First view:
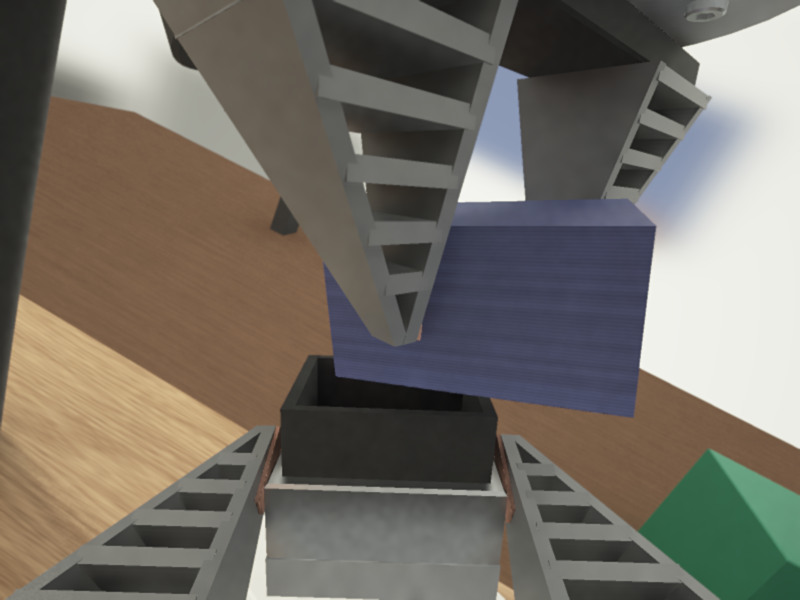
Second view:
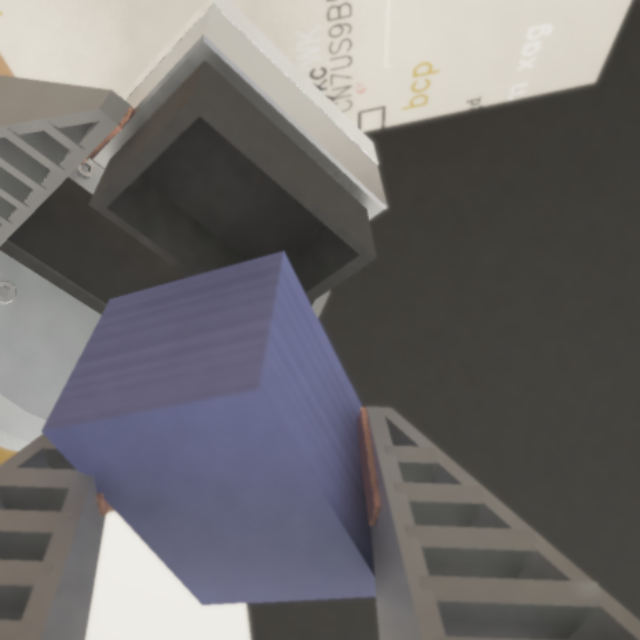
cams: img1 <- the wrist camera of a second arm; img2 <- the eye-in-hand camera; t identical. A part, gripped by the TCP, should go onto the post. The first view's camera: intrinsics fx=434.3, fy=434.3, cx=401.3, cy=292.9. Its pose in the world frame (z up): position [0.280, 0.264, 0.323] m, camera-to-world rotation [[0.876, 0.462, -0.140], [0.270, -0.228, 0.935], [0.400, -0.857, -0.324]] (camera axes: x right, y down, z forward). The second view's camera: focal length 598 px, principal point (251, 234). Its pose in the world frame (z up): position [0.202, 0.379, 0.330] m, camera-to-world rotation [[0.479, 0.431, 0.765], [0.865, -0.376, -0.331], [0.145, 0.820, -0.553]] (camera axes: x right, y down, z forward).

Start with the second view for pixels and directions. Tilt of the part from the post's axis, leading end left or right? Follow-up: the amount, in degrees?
6° right

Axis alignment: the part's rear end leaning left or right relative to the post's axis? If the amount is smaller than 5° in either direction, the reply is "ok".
left

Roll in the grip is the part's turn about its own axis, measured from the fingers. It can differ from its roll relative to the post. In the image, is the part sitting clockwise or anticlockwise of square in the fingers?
anticlockwise

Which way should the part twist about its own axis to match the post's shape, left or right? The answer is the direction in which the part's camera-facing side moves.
left

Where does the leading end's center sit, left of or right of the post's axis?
right

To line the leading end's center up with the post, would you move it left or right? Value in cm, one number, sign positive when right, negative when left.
-0.46

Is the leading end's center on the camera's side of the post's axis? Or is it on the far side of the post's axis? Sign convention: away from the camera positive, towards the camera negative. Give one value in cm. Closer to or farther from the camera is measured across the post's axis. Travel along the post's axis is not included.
+1.99

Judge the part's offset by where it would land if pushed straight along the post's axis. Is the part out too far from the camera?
Yes

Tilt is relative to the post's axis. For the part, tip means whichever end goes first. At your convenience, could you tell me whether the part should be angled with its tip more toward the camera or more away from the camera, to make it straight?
Toward

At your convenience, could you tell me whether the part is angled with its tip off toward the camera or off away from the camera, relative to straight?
Away

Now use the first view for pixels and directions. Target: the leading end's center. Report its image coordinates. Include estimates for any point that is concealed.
(485, 353)

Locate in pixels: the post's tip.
(390, 381)

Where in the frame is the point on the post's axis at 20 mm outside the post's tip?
(394, 289)

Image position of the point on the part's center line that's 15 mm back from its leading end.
(485, 271)

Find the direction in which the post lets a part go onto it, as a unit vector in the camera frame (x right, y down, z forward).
[-0.04, 0.97, 0.25]

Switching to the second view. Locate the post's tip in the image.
(235, 231)

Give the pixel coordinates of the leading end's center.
(253, 374)

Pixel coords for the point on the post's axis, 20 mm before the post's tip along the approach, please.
(225, 320)

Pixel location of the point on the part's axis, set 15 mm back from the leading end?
(237, 453)

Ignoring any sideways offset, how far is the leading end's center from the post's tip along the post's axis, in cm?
1.21 cm

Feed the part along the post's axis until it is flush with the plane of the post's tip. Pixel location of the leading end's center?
(255, 321)

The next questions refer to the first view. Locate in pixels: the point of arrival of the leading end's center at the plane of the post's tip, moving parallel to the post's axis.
(479, 414)
